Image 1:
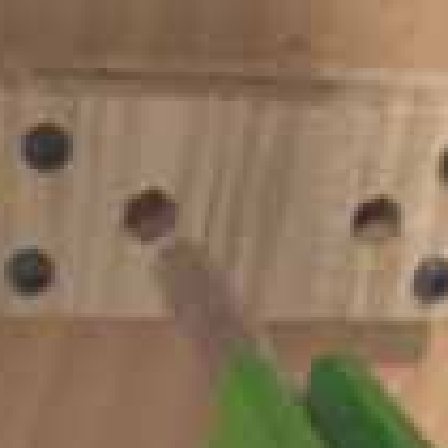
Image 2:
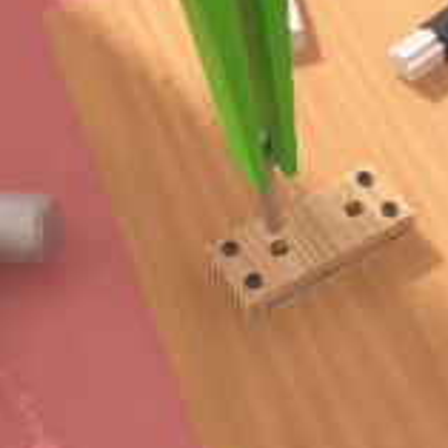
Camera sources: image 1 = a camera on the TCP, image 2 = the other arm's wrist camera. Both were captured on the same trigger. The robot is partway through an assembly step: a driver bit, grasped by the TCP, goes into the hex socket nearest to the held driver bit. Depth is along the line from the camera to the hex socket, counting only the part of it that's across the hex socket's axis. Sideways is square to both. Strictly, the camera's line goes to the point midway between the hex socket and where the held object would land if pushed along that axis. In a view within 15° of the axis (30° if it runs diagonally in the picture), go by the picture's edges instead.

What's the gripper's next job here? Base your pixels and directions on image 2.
It's lined up and straight, so slide it straight in.
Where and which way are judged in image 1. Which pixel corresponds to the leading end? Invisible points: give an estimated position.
[180, 262]
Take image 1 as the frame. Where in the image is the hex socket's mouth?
[150, 216]
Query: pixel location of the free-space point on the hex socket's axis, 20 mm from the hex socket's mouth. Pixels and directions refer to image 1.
[209, 308]
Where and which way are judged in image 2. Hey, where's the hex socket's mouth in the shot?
[279, 248]
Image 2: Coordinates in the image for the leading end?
[275, 226]
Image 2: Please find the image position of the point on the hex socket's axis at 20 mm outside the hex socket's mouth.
[271, 205]
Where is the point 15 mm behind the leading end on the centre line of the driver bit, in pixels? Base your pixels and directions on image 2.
[268, 193]
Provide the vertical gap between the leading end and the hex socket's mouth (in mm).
10.4 mm
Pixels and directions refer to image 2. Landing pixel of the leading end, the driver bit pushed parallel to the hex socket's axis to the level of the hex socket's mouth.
[279, 247]
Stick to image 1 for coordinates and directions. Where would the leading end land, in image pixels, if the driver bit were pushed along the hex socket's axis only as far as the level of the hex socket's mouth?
[150, 216]
